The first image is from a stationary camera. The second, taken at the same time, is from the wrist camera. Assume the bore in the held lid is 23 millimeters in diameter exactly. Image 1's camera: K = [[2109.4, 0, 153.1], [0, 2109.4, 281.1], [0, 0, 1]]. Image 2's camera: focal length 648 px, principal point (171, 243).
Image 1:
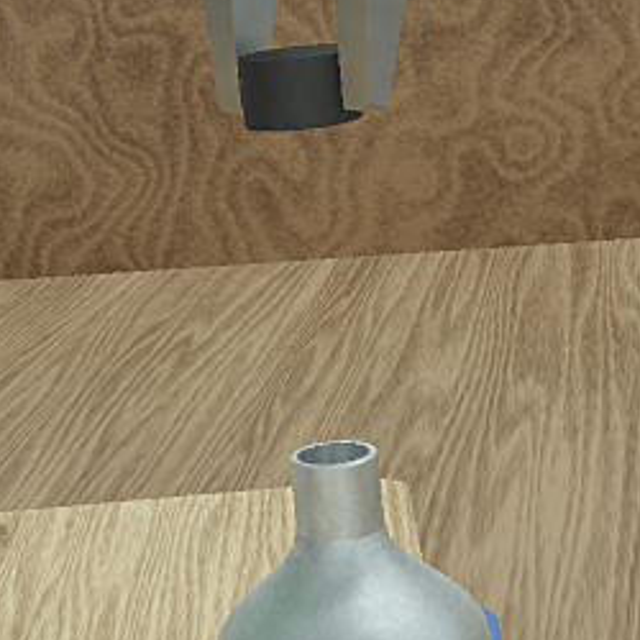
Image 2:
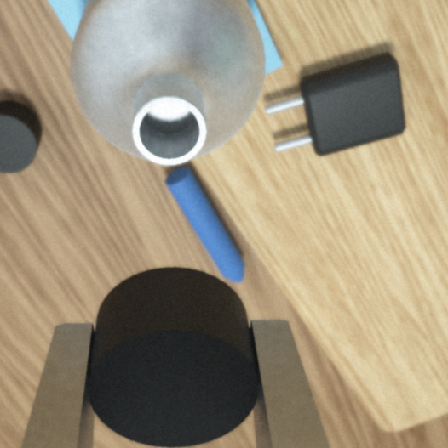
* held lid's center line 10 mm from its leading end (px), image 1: (299, 78)

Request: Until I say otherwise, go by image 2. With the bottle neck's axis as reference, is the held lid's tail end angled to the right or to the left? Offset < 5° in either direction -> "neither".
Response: neither
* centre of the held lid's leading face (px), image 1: (304, 121)
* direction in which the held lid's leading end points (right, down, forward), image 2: [-0.01, -0.57, 0.82]
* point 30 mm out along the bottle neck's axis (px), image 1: (321, 332)

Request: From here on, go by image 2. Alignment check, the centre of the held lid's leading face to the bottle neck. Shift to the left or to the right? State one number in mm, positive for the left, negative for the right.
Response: -0.3

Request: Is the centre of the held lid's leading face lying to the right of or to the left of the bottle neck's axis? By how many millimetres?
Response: 0.3 mm left
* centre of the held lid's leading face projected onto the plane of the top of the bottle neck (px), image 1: (336, 452)

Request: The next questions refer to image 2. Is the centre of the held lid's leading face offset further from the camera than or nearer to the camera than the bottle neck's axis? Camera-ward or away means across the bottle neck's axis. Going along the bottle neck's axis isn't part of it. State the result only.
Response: further

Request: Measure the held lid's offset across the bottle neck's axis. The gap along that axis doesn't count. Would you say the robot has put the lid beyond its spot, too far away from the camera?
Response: Yes
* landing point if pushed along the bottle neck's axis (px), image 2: (168, 135)
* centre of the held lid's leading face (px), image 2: (172, 326)
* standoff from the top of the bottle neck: 80.4 mm
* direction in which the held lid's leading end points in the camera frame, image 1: [0.11, 0.97, 0.20]
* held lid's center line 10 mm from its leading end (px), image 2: (172, 365)
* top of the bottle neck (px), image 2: (169, 132)
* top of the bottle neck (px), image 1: (333, 453)

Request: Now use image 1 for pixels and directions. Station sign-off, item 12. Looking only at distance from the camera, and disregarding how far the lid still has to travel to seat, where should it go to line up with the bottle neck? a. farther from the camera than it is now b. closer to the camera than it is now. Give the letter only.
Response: b

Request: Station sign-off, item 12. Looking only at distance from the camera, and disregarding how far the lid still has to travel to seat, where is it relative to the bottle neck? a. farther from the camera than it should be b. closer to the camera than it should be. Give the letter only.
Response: a
